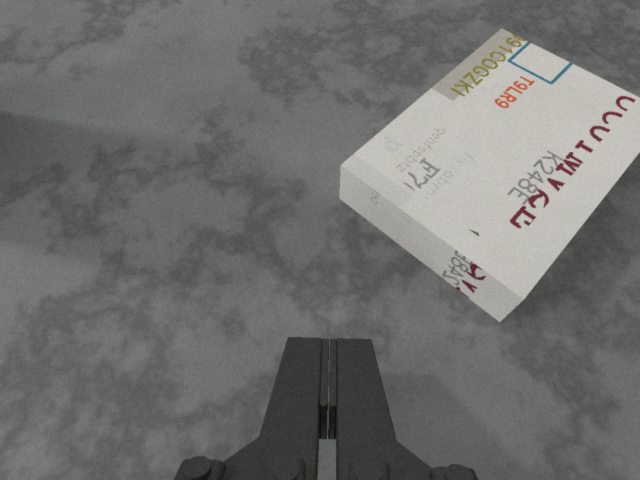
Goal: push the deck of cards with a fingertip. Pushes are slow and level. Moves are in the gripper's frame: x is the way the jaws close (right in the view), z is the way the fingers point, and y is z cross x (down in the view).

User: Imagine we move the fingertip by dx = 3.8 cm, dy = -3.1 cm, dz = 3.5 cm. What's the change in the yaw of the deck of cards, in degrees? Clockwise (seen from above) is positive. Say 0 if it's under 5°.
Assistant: 0
